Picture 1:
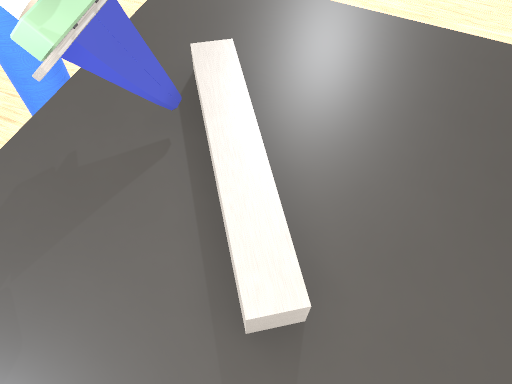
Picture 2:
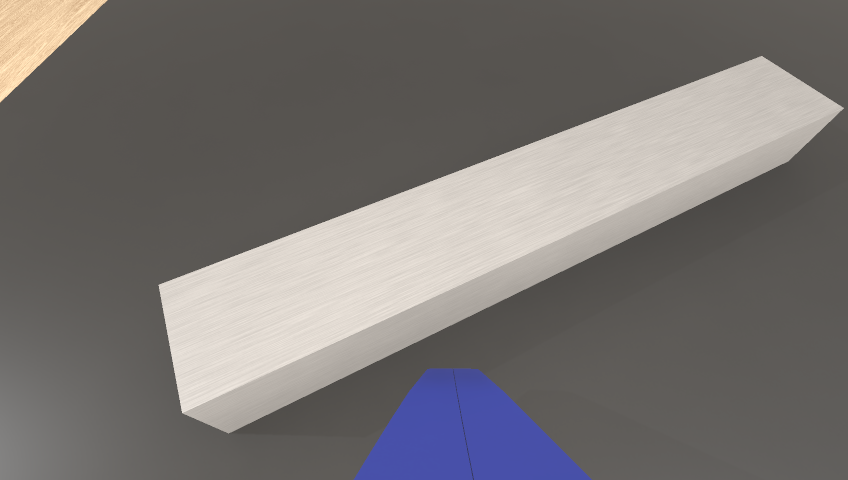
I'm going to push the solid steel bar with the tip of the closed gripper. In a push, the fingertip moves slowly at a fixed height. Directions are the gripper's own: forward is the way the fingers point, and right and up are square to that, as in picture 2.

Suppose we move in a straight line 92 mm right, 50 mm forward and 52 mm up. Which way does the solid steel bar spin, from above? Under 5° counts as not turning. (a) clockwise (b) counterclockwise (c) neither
c

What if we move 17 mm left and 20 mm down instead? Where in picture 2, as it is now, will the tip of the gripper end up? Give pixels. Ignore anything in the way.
[394, 435]

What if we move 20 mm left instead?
[384, 374]
